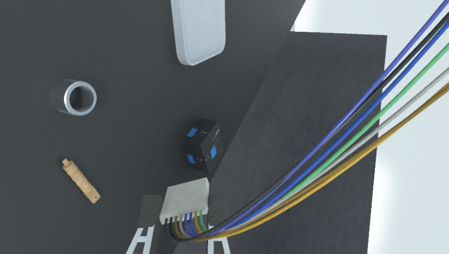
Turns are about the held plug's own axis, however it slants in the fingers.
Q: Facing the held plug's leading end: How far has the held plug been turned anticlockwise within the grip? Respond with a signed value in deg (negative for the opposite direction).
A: -16.3
